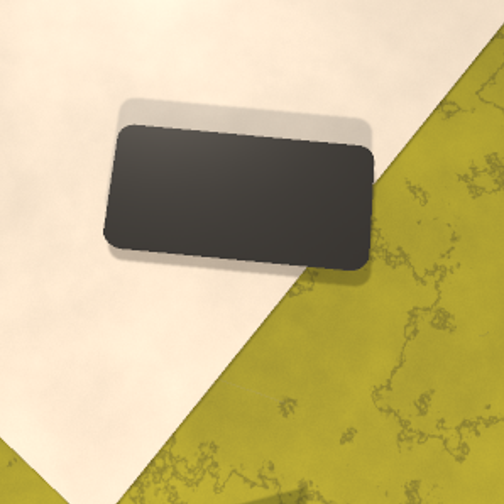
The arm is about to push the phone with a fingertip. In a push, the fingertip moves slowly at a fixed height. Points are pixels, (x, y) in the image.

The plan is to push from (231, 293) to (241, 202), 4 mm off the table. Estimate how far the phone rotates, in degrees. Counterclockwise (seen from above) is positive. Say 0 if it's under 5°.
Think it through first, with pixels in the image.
In the image, it goes mostly up.
The center of mass is at (240, 196).
The push's line passes through the center of mass.
Pushing up, through the center of mass, slides it with almost no turn.
Answer: 0
